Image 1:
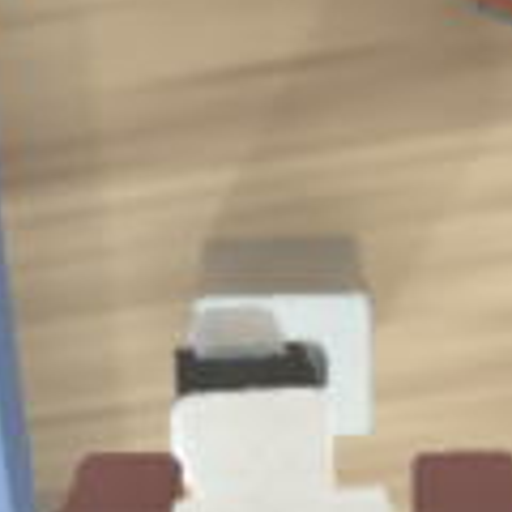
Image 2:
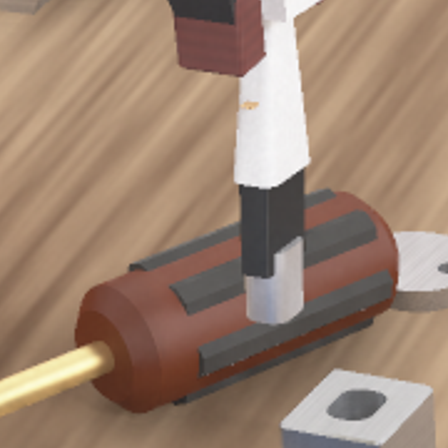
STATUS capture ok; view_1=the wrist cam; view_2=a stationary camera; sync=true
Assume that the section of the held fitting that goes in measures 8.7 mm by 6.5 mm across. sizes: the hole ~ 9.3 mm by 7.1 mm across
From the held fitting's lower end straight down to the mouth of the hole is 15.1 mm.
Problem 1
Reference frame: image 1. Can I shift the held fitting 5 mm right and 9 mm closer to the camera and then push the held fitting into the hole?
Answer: No. That move goes the wrong way. Swing the held fitting's back end 5° left, pivoting on its tip. Move the held fitting 5 mm right and 9 mm farther from the camera. Then push it straight in.
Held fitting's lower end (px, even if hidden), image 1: (234, 337)
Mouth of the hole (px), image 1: (284, 369)
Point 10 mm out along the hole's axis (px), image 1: (285, 407)
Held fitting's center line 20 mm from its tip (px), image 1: (251, 423)
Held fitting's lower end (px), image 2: (274, 312)
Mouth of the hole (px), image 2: (356, 404)
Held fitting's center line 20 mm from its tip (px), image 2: (272, 178)
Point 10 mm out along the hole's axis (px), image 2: (352, 342)
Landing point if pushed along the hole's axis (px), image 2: (281, 408)
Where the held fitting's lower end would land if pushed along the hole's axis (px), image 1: (237, 284)
